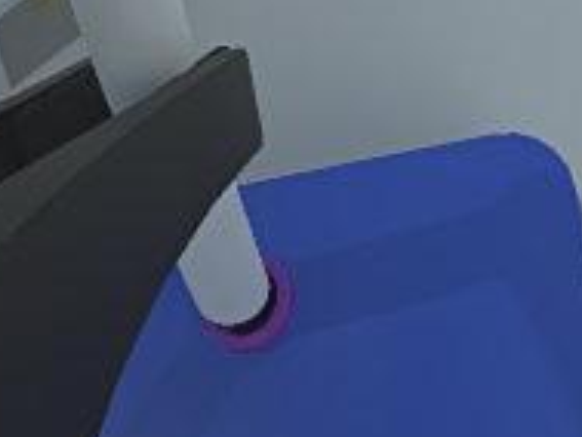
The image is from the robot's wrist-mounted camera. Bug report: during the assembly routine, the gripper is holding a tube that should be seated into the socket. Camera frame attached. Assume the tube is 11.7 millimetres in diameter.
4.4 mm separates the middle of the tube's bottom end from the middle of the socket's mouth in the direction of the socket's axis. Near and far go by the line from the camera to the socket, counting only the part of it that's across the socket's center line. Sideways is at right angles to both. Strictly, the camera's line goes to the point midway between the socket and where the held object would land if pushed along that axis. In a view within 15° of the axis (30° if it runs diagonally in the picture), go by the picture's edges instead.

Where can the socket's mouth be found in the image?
(242, 298)
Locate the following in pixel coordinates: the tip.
(231, 289)
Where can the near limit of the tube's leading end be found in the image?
(259, 310)
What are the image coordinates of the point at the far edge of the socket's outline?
(216, 278)
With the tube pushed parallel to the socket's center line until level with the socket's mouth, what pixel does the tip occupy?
(243, 298)
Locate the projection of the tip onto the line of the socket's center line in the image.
(230, 289)
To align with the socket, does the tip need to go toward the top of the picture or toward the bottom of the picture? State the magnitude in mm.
down, 0.1 mm
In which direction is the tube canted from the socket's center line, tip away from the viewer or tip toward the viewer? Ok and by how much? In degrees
away, 3°
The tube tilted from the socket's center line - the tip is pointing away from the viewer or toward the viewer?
away
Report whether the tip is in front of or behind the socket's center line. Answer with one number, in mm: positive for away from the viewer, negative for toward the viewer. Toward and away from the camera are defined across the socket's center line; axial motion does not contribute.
-0.1
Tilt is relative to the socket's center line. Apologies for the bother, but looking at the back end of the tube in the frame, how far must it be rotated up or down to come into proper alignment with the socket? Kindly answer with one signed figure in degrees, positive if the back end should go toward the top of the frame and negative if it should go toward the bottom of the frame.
-16°
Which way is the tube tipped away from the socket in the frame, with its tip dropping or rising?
dropping
